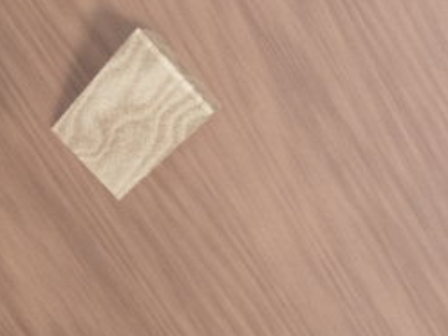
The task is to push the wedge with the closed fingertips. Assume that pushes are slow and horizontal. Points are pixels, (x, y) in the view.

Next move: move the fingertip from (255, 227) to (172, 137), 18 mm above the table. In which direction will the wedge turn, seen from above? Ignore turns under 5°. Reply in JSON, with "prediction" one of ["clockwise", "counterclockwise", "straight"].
{"prediction": "straight"}
